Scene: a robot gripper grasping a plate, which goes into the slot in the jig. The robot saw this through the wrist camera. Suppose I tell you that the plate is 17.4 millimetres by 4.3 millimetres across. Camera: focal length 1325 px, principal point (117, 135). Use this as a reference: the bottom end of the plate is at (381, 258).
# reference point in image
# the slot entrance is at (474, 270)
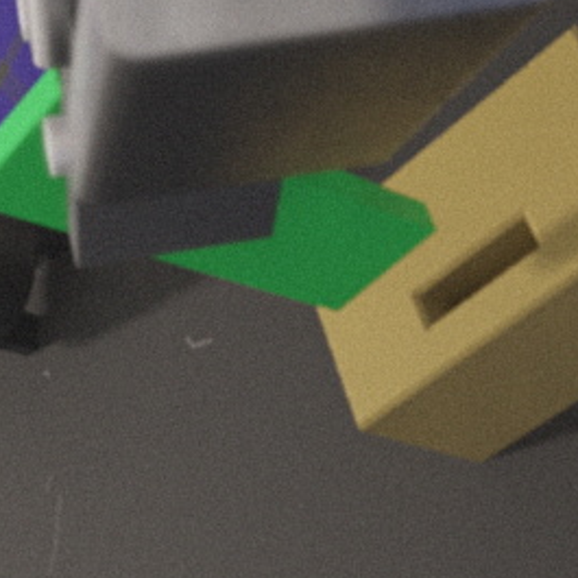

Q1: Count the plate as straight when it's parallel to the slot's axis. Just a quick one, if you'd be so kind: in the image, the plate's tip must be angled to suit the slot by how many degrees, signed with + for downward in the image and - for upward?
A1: +2°

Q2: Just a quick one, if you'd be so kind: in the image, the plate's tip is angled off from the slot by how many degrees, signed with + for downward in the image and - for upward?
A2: -2°

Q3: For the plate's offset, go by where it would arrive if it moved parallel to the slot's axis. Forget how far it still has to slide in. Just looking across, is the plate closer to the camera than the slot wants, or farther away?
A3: farther away

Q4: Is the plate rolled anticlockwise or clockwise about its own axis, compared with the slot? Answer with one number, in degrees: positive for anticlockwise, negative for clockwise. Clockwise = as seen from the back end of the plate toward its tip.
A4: 0

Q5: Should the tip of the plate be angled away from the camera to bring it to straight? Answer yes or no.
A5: yes

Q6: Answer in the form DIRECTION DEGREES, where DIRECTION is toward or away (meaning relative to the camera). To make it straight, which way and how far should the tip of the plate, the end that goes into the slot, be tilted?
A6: away 2
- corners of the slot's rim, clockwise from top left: (415, 294), (522, 213), (537, 245), (427, 325)
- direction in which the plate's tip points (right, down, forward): [0.79, 0.28, 0.54]
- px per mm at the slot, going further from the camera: 6.4
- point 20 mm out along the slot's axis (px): (367, 228)
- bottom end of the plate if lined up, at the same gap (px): (411, 246)
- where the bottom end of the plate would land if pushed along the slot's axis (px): (444, 282)
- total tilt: 2°
